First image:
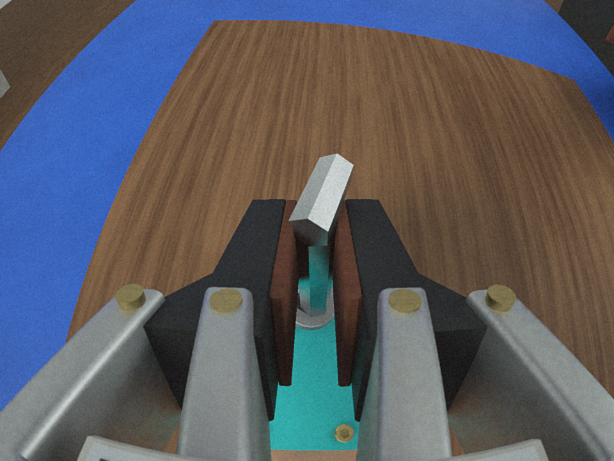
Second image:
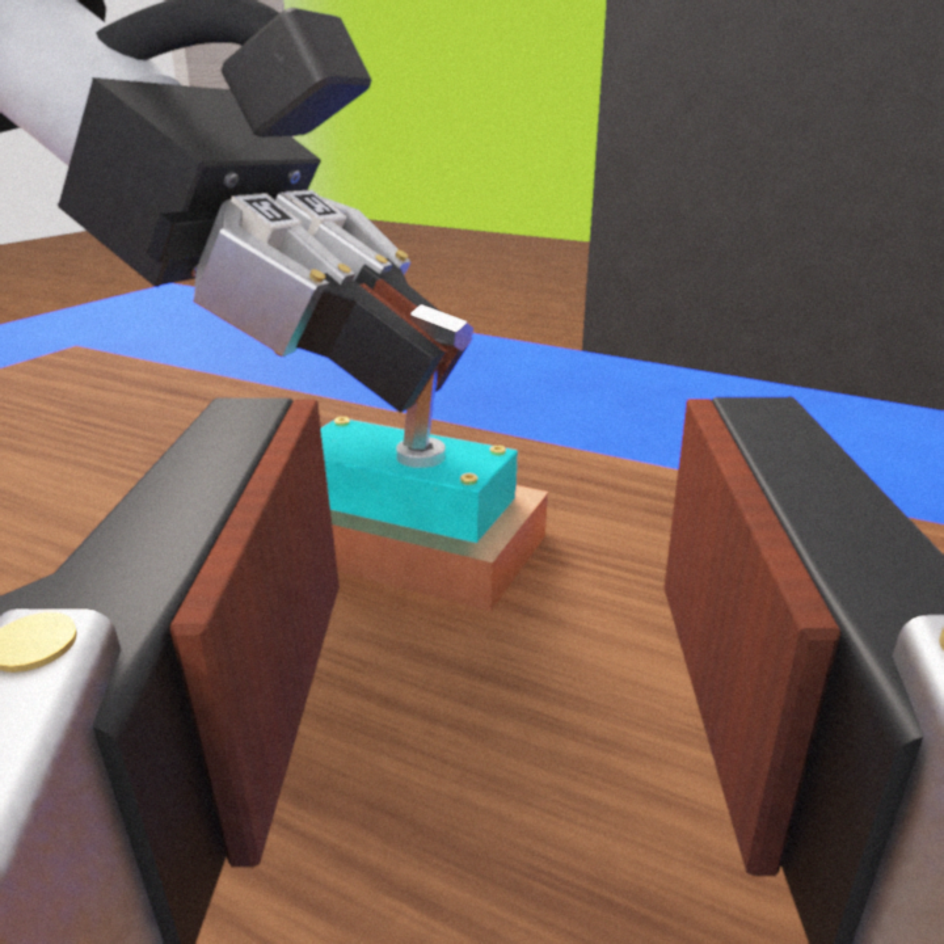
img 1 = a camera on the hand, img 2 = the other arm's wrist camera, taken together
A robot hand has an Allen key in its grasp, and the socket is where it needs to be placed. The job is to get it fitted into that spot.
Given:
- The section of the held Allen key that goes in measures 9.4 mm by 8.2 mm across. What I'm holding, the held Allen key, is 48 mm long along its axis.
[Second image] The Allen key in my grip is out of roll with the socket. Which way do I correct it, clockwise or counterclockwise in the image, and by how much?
Counterclockwise, by 18.5°.
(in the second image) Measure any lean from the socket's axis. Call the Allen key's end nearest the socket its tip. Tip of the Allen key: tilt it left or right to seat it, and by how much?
Right by 7.2°
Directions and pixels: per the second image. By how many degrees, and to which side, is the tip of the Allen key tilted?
7.2° to the left
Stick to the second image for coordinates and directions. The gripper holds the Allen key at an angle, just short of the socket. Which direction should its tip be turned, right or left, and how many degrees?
Right, 7.2 degrees
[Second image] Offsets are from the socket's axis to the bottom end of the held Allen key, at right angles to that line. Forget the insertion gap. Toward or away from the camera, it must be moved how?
Away from the camera
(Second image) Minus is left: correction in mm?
2 mm
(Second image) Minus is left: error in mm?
-2 mm
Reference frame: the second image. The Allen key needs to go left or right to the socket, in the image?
Right
